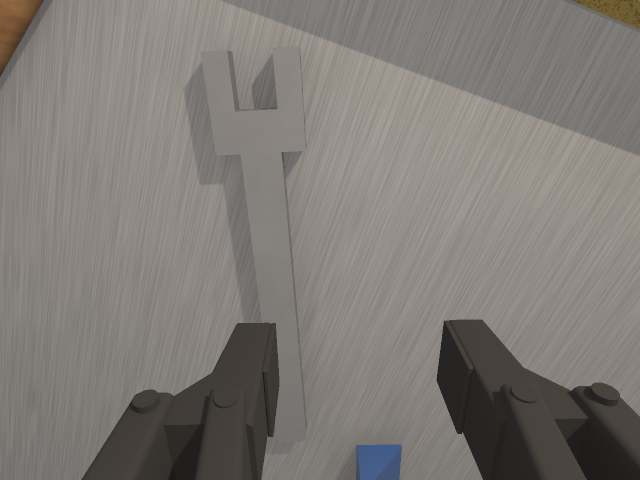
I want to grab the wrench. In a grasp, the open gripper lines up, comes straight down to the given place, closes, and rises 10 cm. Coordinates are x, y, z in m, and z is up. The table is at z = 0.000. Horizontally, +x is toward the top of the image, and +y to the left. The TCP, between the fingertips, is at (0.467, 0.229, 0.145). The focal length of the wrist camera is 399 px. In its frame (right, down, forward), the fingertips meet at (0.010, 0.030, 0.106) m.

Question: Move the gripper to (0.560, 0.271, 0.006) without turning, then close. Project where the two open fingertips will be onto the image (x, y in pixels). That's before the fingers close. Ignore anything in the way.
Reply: (209, 20) and (296, 19)

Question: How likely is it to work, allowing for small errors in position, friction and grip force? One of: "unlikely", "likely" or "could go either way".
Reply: unlikely

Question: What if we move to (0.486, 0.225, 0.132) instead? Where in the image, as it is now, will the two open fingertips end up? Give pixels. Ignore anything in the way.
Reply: (293, 269) and (447, 266)

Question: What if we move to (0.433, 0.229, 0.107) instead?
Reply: (290, 362) and (401, 360)

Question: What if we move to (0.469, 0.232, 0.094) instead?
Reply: (279, 262) and (392, 260)

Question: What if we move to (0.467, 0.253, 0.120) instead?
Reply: (208, 304) and (341, 302)
